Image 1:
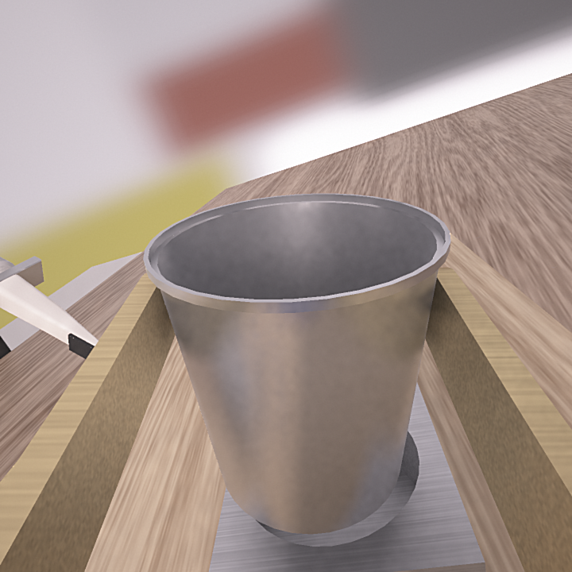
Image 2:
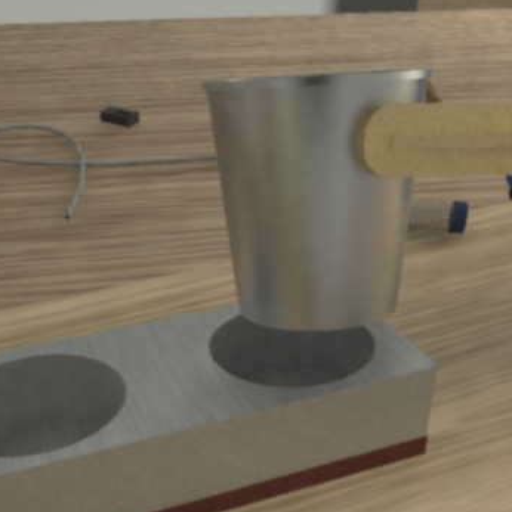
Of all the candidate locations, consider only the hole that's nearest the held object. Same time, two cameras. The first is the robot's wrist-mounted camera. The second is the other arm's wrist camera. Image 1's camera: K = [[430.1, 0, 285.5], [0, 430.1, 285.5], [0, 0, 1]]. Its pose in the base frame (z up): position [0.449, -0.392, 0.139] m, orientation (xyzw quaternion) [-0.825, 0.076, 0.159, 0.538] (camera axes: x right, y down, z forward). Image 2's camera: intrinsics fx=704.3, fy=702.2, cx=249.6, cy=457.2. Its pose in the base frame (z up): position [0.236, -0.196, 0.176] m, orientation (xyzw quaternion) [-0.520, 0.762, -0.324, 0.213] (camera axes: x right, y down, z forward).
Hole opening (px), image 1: [327, 461]
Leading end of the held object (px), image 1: [309, 449]
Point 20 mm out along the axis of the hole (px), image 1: [314, 413]
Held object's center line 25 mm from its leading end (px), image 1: [304, 382]
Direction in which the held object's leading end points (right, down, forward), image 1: [0.07, 0.89, 0.44]
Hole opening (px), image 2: [291, 342]
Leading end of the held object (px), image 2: [317, 305]
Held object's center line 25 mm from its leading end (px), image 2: [316, 228]
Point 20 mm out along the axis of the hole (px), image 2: [291, 289]
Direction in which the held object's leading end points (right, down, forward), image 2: [0.05, 0.88, 0.48]
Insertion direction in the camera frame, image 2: [0.03, 0.78, 0.62]
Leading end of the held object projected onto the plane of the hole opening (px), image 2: [316, 341]
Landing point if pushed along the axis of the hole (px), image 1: [319, 482]
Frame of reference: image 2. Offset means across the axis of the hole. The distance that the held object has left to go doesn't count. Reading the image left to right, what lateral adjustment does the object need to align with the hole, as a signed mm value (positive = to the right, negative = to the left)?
-8.5 mm
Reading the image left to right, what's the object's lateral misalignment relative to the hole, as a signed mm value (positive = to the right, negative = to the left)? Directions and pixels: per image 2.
+8.5 mm
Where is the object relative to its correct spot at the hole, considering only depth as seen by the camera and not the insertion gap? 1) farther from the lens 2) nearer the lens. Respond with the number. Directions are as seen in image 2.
1
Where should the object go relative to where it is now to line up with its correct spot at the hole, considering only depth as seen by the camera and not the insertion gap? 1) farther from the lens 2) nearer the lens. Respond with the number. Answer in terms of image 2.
2
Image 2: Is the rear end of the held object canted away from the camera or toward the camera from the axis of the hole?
Away
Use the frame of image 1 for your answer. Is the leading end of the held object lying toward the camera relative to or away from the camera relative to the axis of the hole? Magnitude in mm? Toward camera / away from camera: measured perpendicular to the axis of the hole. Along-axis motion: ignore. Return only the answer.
7.3 mm toward
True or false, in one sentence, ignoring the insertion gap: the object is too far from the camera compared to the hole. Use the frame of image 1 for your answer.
False, it is not too far from the camera.
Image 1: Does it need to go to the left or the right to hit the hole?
right
